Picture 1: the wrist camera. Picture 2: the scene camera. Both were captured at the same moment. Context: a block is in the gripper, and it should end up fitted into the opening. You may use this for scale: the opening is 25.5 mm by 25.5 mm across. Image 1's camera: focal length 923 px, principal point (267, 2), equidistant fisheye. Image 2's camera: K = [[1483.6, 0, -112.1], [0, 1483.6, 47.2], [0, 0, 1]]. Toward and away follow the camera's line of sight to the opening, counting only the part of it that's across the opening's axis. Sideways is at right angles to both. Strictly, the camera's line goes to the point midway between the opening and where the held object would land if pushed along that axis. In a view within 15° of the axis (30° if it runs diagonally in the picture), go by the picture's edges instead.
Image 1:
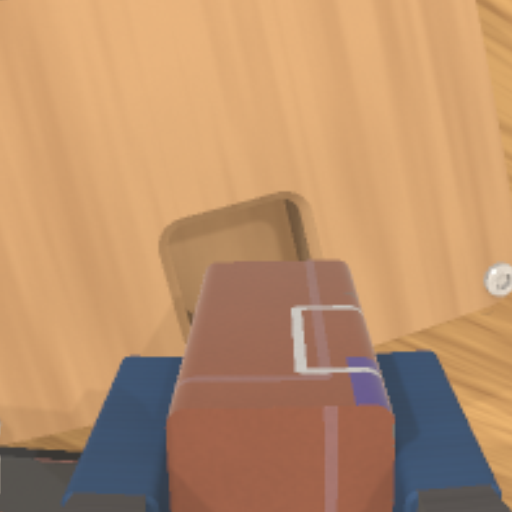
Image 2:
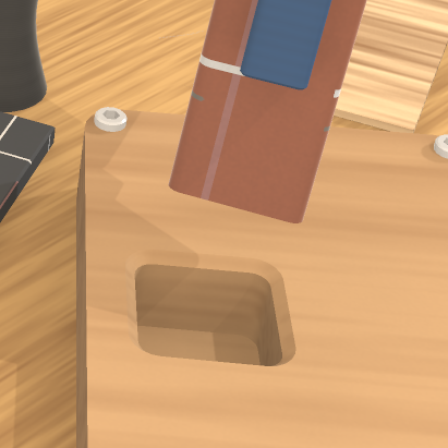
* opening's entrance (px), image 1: (247, 277)
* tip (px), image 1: (278, 328)
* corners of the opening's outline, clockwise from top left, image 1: (164, 233), (298, 196), (326, 317), (198, 353)
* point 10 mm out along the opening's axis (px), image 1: (258, 296)
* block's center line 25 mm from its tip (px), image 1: (279, 391)
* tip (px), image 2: (239, 180)
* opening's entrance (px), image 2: (207, 304)
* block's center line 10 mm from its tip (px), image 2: (253, 128)
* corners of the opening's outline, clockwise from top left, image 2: (135, 254), (270, 266), (286, 360), (140, 346)
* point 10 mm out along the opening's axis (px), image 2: (215, 262)
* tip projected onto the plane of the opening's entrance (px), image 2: (216, 305)
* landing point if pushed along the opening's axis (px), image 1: (246, 270)

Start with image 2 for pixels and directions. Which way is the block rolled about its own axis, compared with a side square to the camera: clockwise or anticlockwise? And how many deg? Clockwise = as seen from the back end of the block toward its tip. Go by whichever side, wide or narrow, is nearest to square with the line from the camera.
1 degree anticlockwise

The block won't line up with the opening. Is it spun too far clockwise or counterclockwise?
It's spun 12° too far clockwise.

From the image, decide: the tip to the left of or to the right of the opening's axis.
right

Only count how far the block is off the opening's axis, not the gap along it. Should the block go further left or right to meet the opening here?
left

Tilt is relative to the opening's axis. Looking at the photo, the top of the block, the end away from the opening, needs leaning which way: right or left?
left

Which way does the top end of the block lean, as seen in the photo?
Right

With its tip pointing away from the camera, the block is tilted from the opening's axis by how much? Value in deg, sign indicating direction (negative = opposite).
-12

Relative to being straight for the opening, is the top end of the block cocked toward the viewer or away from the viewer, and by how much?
Away from the viewer, 12°
